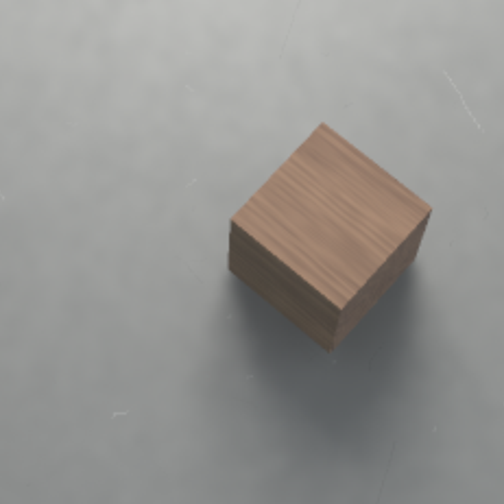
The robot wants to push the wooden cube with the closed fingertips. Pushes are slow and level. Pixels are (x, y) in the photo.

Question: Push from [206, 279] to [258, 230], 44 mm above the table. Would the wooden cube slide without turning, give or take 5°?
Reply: No.
